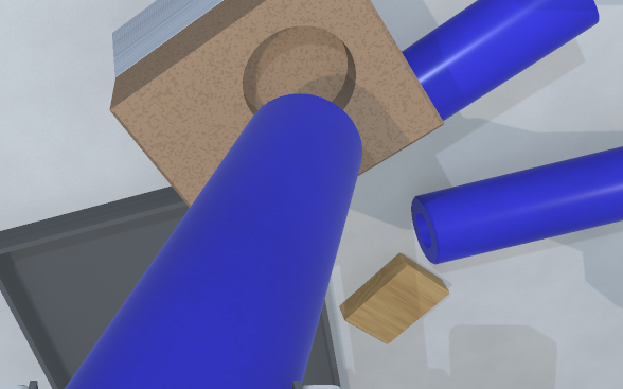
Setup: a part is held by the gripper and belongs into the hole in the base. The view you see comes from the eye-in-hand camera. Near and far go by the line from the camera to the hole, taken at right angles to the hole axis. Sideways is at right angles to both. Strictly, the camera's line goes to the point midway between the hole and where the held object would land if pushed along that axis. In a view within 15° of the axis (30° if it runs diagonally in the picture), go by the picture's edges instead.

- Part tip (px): (301, 150)
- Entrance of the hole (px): (299, 81)
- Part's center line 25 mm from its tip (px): (281, 191)
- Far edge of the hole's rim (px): (319, 128)
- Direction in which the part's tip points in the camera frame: [0.34, -0.41, 0.85]
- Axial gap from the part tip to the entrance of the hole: 25.4 mm
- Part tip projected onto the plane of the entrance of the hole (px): (286, 113)
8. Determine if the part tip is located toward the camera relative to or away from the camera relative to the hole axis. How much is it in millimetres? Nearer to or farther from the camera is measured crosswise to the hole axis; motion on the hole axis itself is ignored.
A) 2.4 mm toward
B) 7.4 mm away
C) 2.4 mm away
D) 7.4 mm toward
B
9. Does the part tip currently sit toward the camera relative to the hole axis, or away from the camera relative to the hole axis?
Away
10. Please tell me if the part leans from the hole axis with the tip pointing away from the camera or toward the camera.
Away
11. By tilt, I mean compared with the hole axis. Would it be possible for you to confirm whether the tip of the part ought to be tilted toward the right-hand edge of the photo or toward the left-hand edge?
It ought to be tilted toward the left-hand edge.
